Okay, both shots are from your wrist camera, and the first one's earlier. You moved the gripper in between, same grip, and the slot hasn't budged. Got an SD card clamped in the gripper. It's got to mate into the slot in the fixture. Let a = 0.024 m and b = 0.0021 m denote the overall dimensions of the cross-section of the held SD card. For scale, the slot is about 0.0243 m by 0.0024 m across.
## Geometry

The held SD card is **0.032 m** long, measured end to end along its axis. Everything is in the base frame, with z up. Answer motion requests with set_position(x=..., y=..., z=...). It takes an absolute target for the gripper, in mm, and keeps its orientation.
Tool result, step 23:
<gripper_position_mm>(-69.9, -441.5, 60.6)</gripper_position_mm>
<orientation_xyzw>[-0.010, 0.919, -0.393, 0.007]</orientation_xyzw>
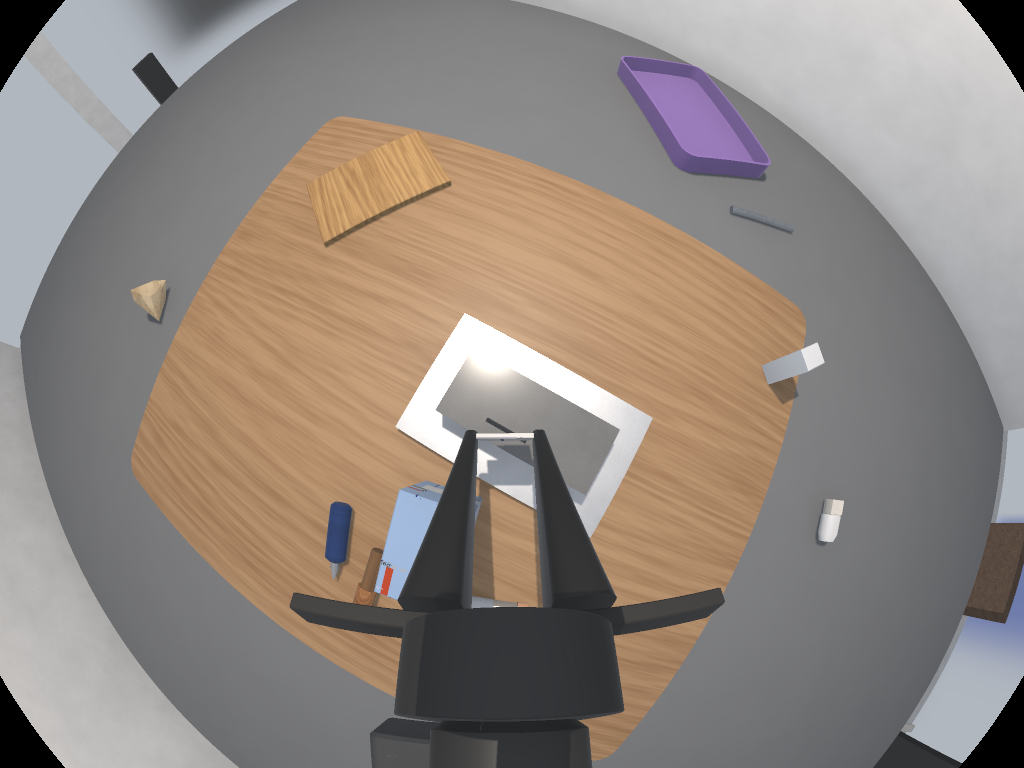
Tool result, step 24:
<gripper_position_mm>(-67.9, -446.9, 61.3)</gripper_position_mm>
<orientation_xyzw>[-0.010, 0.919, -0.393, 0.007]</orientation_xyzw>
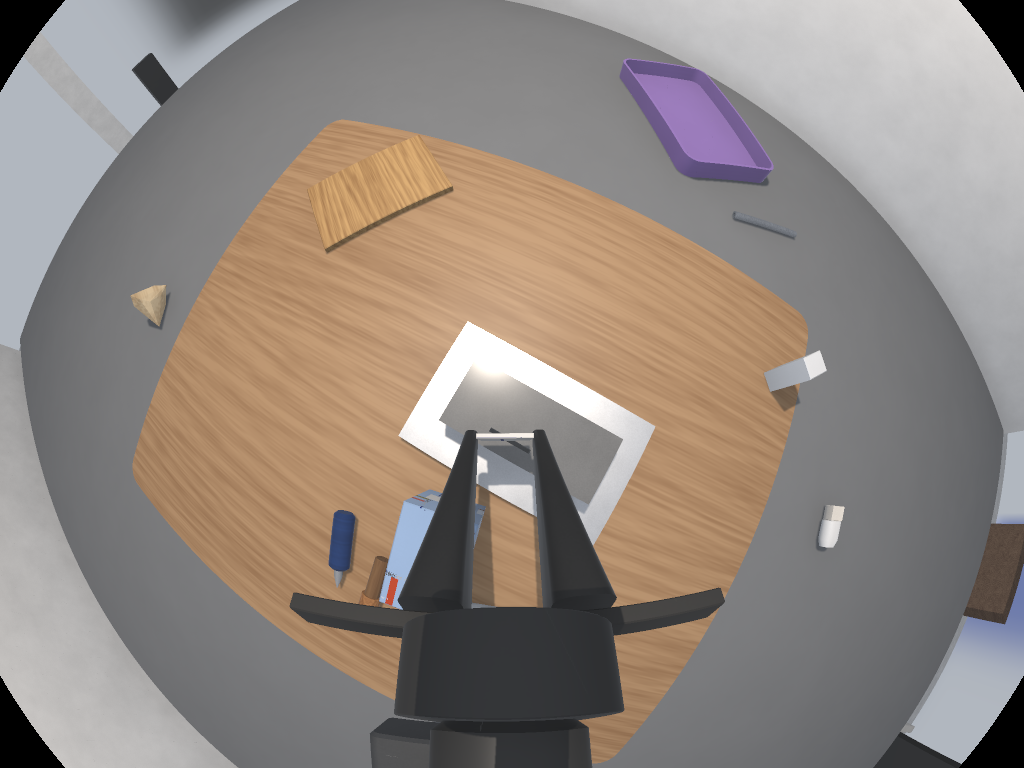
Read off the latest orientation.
[-0.010, 0.919, -0.393, 0.007]
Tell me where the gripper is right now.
(-67.9, -446.9, 61.3)
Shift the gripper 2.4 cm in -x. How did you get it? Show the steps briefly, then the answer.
Now at (-67.9, -446.9, 61.3)
Move by (-24.0, 0.0, 0.0)
x: -67.9 - 24.0 = -91.9
y: -446.9 + 0.0 = -446.9
z: 61.3 + 0.0 = 61.3
Final answer: set_position(x=-91.9, y=-446.9, z=61.3)
